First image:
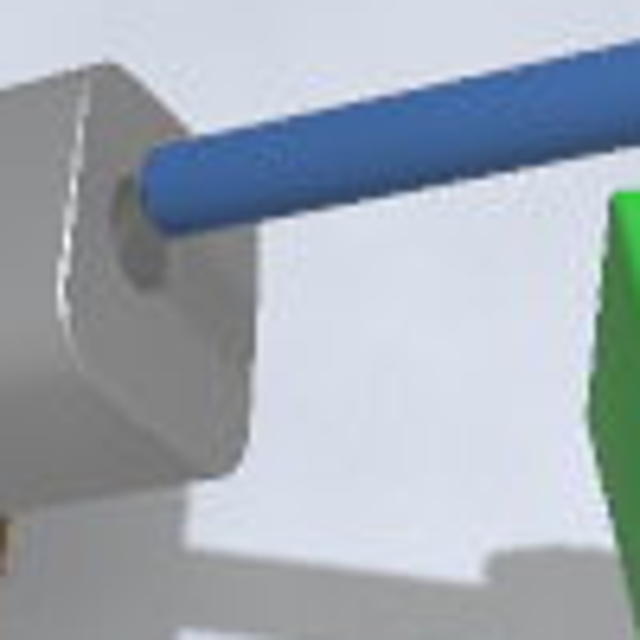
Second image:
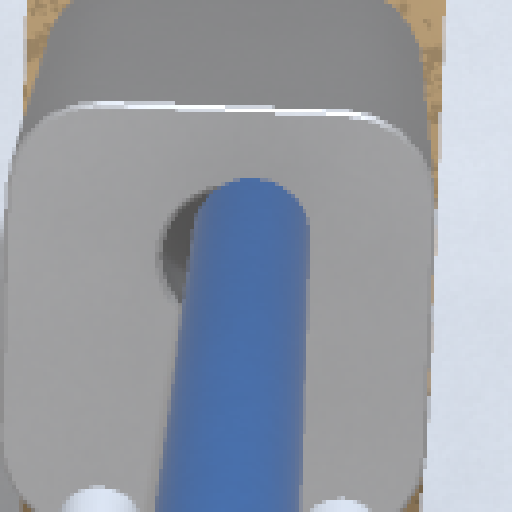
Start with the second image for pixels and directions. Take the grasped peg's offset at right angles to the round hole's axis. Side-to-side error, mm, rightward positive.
1.2 mm

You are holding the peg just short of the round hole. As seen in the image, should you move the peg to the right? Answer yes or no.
No

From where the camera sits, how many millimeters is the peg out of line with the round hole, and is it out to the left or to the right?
1.2 mm, to the right

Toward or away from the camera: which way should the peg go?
Away from the camera
